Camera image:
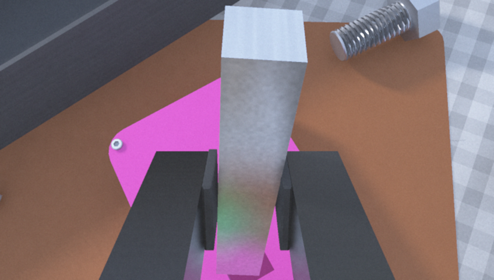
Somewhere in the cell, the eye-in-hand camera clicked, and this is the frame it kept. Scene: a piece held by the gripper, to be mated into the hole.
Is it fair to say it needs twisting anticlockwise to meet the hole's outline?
Yes

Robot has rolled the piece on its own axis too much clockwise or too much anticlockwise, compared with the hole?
clockwise

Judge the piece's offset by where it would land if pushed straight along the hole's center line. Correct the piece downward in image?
Yes

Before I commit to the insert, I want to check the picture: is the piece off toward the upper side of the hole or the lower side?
It's off toward the upper side in the picture.

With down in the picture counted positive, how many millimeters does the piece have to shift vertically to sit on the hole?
0.7 mm

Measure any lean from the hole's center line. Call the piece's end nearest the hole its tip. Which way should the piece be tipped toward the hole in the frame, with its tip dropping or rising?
rising

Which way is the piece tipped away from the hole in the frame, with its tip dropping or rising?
dropping

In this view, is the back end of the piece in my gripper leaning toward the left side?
No
